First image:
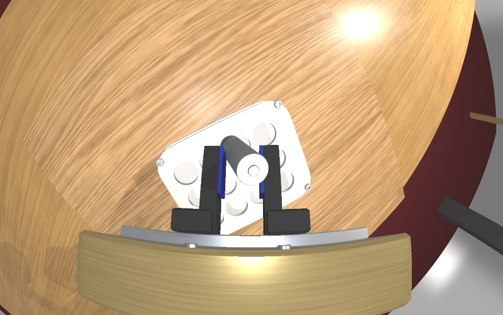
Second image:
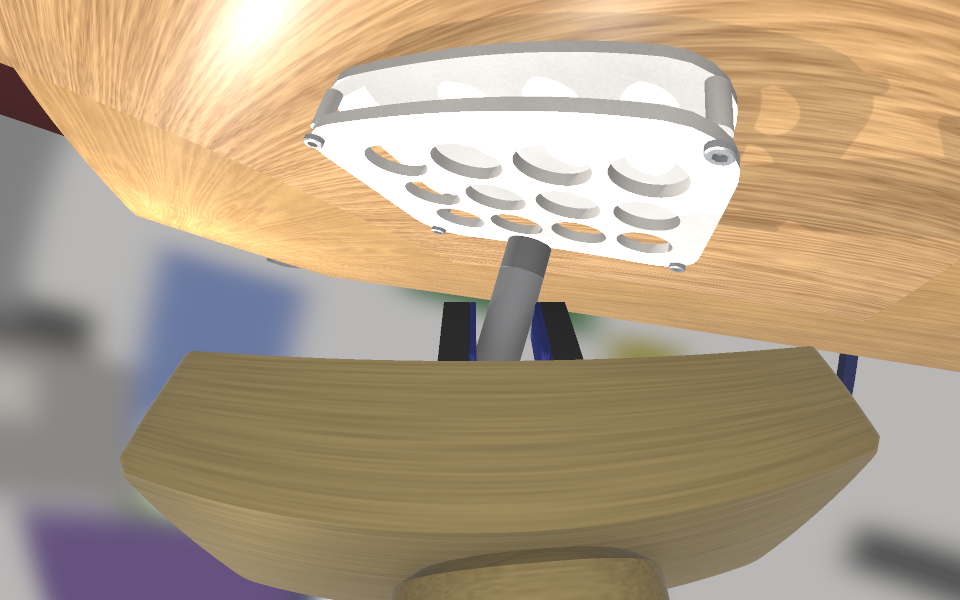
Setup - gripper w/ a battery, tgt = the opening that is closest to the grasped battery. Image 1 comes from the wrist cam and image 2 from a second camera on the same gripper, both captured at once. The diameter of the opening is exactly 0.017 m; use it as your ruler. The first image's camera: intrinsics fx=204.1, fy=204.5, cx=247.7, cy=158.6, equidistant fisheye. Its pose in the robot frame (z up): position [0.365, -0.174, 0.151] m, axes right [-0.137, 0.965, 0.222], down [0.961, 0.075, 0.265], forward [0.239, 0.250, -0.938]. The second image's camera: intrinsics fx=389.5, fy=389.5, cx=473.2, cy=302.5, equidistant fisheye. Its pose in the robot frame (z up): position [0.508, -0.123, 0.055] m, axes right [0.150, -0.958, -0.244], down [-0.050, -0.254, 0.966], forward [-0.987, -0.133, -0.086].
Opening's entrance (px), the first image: (238, 147)
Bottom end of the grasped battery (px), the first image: (231, 146)
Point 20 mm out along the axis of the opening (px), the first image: (244, 154)
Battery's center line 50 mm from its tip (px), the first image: (253, 170)
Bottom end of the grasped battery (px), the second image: (530, 243)
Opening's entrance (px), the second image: (516, 224)
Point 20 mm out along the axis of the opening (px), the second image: (501, 284)
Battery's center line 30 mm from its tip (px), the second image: (504, 333)
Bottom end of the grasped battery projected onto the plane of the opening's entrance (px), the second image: (533, 230)
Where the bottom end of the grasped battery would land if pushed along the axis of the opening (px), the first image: (230, 144)
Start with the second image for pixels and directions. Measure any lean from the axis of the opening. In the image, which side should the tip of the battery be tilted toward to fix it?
Left
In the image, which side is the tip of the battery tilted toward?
Right
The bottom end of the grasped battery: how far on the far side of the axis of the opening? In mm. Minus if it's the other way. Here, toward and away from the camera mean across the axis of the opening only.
2.4
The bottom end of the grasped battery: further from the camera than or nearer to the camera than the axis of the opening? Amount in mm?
Further, 2.4 mm
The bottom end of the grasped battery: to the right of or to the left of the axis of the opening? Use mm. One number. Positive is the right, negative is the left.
5.7
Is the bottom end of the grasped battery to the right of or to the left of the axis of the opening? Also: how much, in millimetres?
Right, 5.7 mm
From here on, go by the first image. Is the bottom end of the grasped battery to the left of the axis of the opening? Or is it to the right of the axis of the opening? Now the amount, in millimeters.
Left, 5.8 mm
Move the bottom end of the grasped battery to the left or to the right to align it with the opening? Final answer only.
Right
